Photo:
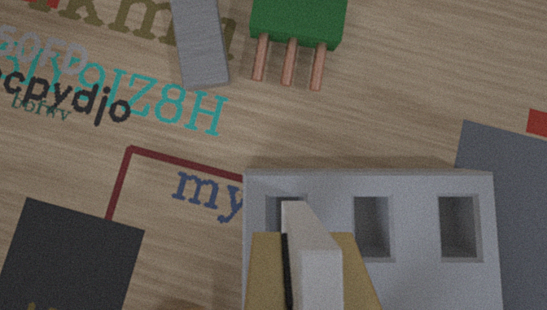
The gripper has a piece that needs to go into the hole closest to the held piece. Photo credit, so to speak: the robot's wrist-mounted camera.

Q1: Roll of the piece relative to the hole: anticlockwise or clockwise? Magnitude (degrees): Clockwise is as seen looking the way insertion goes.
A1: 0°

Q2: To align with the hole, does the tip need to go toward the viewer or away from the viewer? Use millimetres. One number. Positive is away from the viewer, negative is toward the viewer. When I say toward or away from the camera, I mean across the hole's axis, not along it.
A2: 1.0

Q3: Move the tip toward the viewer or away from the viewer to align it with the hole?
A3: Away

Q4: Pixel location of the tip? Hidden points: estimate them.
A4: (293, 225)

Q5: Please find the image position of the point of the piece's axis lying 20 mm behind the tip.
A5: (301, 246)

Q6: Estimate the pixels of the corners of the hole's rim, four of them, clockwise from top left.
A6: (268, 197), (303, 197), (304, 259), (269, 259)

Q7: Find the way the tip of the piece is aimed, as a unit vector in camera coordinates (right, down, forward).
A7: [0.00, 0.10, 0.99]

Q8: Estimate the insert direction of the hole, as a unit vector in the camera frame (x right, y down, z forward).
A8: [0.00, 0.10, 0.99]

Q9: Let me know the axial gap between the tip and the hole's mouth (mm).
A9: 3.4

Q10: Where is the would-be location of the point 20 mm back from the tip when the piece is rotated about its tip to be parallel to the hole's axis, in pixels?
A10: (301, 246)

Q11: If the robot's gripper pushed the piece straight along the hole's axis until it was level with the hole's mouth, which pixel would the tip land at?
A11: (292, 222)

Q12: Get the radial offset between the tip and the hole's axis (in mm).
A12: 2.6
